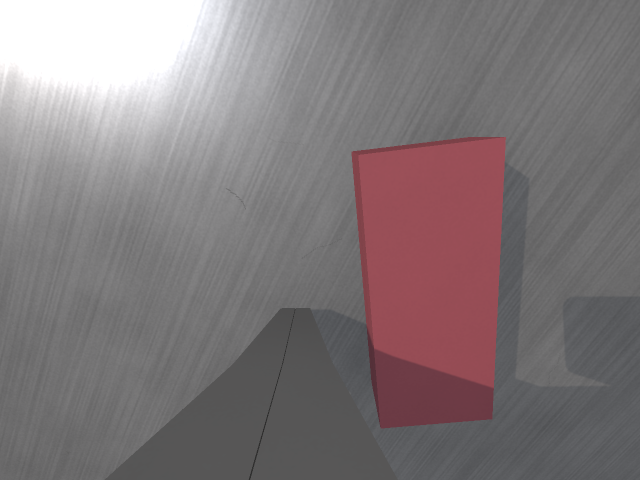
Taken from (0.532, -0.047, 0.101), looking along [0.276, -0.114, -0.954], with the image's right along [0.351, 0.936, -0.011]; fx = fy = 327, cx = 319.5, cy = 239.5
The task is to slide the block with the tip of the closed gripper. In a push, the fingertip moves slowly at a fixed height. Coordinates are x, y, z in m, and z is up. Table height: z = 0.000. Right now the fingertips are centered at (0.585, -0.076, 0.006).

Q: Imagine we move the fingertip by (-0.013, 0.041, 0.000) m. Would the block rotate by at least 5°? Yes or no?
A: Yes
